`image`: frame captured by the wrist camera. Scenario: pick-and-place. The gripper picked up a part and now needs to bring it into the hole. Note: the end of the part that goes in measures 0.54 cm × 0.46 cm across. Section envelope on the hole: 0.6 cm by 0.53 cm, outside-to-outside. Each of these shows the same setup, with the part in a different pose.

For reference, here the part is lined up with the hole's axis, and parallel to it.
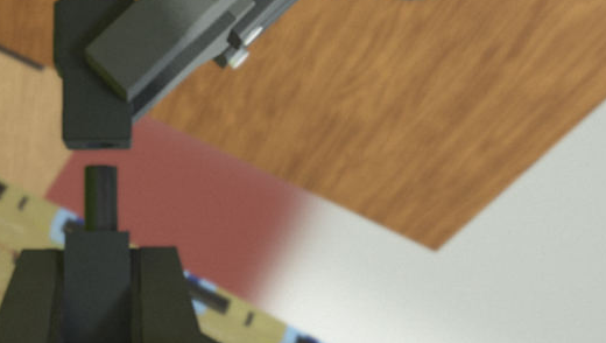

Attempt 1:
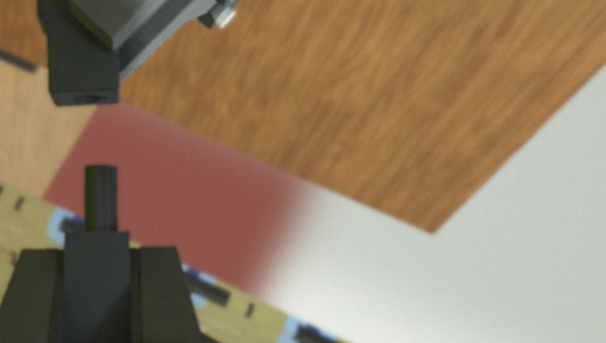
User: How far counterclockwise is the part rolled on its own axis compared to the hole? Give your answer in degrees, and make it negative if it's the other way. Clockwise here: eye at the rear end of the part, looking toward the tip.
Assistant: 0
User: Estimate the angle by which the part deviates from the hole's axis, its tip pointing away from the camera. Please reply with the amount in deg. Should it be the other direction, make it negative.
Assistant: 0
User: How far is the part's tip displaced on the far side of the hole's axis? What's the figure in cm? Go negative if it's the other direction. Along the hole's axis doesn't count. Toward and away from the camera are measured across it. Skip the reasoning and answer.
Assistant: 0.26
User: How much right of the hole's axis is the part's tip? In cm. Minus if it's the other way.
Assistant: 0.15

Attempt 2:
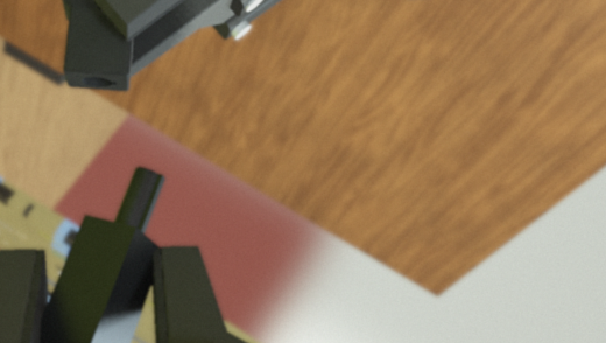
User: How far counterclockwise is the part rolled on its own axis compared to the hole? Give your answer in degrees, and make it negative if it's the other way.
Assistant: 30
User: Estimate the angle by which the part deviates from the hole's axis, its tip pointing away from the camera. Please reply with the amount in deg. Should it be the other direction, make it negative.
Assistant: 6
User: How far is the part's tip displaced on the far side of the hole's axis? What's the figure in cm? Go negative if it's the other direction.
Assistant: -0.14
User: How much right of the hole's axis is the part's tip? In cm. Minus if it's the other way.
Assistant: 0.98

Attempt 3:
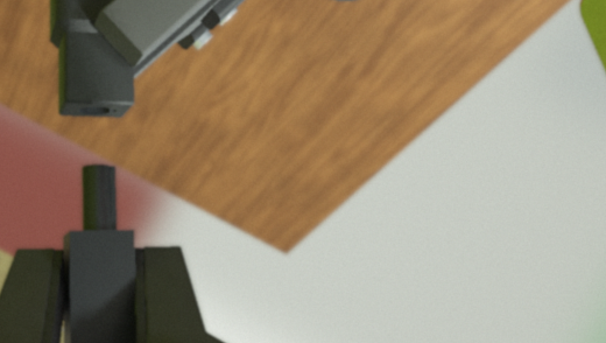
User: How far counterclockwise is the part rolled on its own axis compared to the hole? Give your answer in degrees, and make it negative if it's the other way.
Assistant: 1
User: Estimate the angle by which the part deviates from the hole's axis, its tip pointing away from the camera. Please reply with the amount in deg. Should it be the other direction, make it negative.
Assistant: 1
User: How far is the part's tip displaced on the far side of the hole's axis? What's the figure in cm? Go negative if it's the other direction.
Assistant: 0.21
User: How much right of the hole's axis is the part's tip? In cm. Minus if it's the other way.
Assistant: 0.00

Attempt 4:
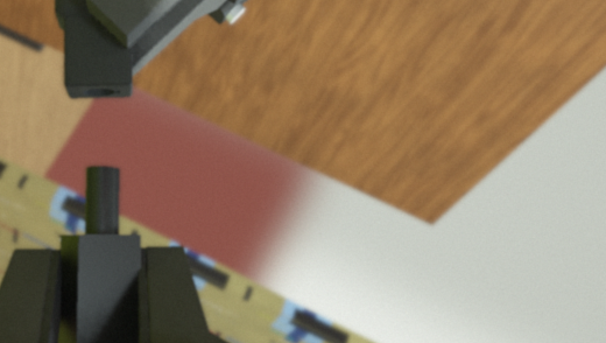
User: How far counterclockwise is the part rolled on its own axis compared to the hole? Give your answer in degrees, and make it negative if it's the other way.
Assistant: -21
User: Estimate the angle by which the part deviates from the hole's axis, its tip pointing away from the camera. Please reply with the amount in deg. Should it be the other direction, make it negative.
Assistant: -1
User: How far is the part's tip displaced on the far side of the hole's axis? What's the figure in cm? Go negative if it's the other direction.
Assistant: -0.25
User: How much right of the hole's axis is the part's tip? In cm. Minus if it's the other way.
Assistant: 0.00
